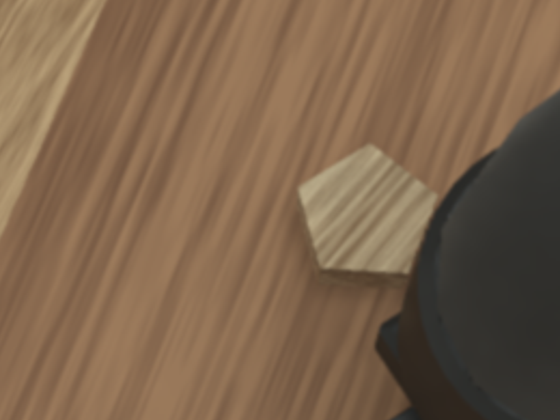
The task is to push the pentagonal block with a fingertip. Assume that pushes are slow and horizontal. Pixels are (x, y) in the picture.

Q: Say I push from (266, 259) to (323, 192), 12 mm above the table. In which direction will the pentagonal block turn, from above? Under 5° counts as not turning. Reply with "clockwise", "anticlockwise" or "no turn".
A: clockwise
